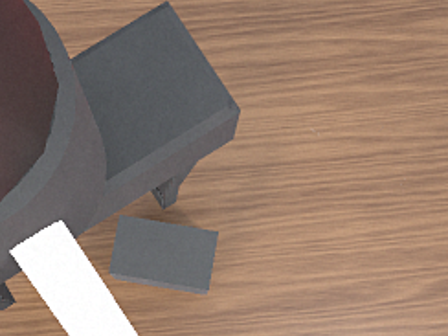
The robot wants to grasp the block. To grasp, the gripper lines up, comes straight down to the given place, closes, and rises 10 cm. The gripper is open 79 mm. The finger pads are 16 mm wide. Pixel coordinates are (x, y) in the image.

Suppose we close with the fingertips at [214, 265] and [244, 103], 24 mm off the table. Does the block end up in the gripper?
No.
